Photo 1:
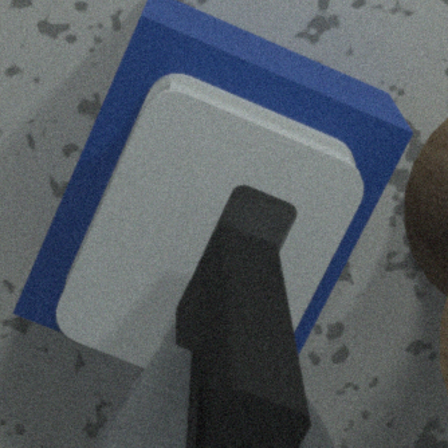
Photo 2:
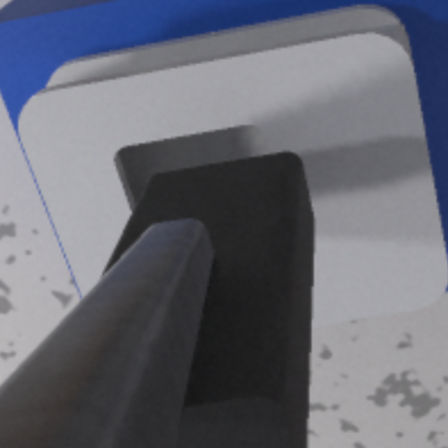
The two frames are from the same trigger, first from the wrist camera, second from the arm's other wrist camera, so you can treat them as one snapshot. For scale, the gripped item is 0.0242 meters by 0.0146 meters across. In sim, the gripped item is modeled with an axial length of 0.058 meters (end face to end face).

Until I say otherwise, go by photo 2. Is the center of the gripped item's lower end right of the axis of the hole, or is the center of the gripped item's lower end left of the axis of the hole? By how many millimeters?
right, 6.3 mm
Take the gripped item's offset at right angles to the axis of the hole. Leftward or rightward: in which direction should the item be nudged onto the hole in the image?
Leftward
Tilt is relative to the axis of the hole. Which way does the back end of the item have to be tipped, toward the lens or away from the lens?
Away from the lens
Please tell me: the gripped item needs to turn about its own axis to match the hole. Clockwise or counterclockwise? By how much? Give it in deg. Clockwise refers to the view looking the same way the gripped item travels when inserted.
counterclockwise, 1.2°
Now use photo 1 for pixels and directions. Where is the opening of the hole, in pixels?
[245, 243]
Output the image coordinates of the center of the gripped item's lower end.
[227, 280]
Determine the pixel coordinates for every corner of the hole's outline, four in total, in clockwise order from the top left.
[237, 180], [301, 207], [254, 303], [190, 277]
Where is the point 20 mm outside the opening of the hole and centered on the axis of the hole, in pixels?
[248, 283]
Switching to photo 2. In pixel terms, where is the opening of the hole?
[198, 178]
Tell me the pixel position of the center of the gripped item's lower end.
[231, 205]
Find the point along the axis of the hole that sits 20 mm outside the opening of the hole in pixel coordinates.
[174, 242]
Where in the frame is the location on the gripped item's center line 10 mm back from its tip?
[224, 235]
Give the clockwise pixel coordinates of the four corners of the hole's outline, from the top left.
[109, 149], [261, 121], [283, 206], [137, 231]
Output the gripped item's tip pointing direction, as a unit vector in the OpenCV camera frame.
[-0.03, -0.36, 0.93]
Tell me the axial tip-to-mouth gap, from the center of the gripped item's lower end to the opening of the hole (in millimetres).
8.2 mm
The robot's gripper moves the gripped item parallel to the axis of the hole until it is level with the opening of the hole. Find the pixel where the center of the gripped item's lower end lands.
[238, 180]
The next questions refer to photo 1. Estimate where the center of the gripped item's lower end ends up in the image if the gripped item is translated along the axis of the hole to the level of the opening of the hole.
[226, 264]
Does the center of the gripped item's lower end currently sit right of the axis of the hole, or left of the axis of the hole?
left
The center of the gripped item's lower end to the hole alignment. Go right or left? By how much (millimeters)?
right, 4.3 mm
